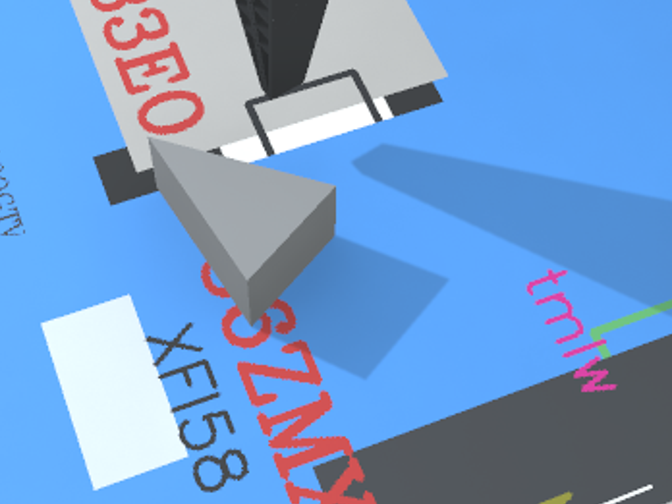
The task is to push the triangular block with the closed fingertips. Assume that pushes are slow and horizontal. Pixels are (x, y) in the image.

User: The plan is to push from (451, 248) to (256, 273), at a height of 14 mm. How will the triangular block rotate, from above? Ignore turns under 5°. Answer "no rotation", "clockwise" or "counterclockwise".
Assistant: clockwise
